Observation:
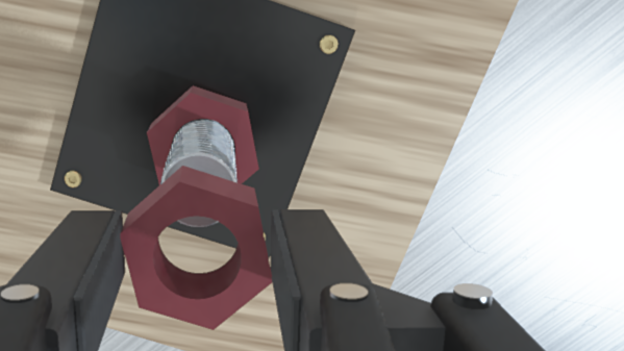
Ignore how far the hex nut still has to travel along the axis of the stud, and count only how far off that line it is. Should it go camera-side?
Yes.
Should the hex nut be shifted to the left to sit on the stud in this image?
Yes
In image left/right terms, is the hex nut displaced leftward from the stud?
No
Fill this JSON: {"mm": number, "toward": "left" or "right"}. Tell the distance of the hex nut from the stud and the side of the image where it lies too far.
{"mm": 0.9, "toward": "right"}
